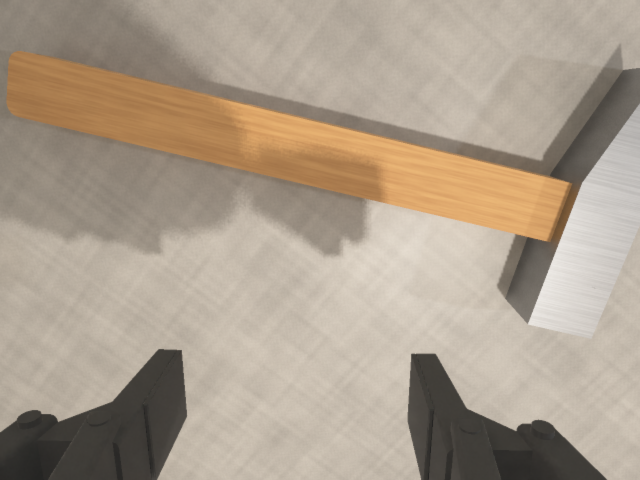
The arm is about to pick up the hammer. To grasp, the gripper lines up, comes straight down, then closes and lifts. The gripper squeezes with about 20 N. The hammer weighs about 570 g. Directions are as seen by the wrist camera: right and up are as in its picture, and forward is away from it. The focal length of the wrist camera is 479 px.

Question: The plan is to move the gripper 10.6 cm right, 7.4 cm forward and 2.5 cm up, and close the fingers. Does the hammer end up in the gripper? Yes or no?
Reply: Yes

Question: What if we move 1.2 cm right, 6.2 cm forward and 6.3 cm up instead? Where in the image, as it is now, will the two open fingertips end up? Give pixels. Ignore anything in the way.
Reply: [254, 189] and [409, 190]

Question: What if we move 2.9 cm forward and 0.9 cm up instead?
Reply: [208, 332] and [393, 335]
